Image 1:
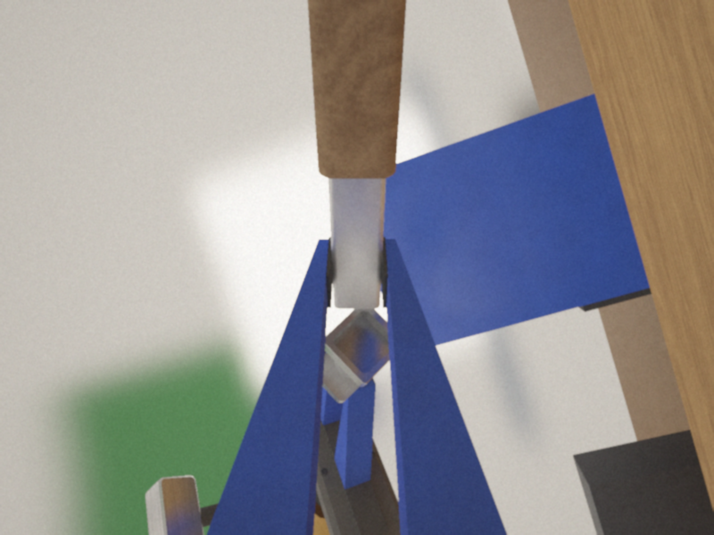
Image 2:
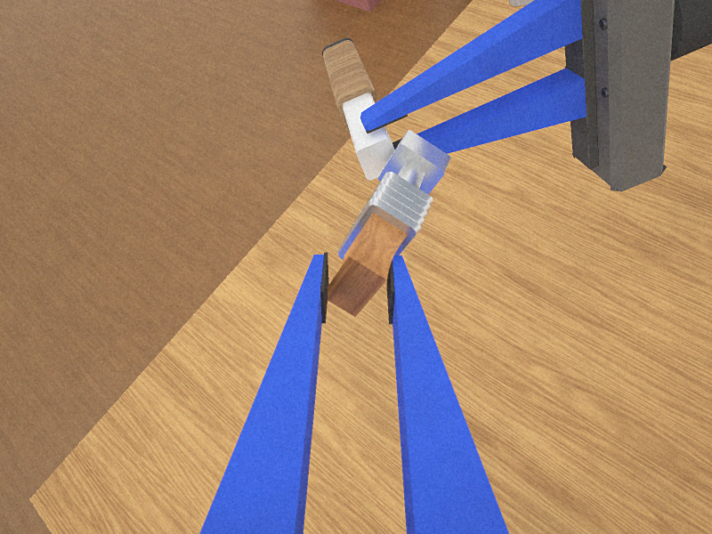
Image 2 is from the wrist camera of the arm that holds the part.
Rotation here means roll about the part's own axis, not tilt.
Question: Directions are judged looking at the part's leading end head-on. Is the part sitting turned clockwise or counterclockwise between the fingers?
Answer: counterclockwise
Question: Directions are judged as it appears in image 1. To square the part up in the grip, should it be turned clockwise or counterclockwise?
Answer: clockwise
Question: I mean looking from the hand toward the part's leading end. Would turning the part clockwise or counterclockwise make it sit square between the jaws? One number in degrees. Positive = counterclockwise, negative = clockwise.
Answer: 25
